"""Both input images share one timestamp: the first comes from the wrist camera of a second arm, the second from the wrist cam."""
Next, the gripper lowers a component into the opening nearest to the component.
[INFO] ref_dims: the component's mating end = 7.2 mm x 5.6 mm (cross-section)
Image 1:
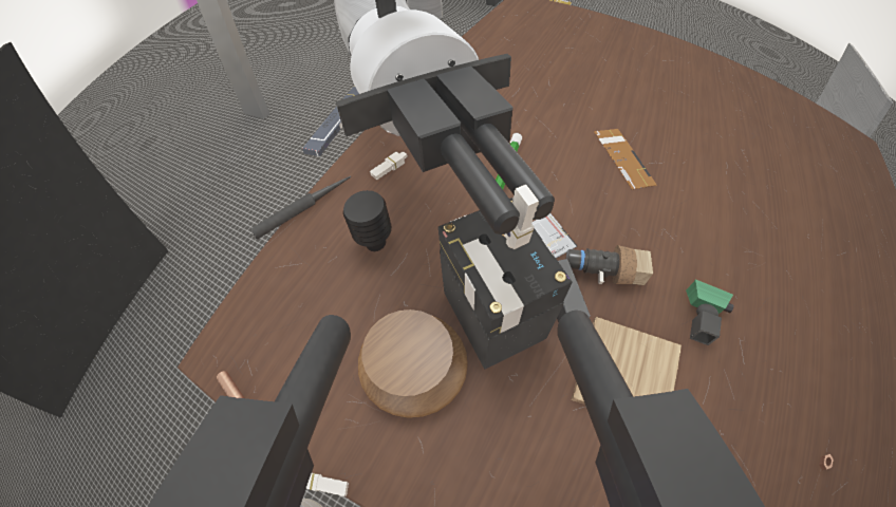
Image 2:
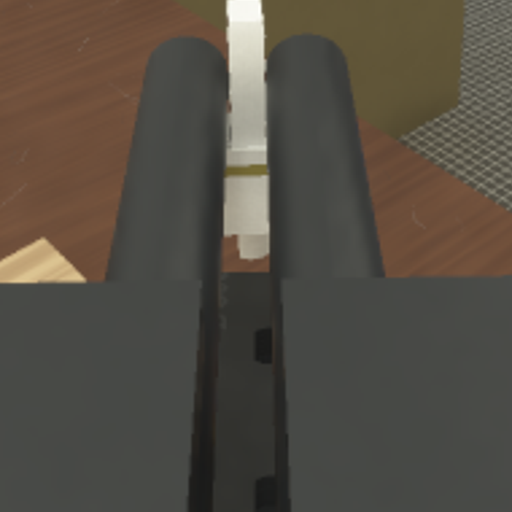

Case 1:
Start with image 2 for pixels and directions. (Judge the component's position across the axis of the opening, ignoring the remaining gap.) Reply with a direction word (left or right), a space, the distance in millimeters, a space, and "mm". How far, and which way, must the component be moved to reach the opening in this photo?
right 2.6 mm
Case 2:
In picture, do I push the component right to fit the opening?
Yes
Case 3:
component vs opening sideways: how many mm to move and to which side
2.6 mm, right
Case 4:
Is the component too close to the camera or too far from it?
Too close
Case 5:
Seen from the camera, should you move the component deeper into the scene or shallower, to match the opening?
Deeper
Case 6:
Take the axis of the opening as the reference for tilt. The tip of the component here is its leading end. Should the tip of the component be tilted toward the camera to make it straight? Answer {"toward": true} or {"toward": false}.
{"toward": false}
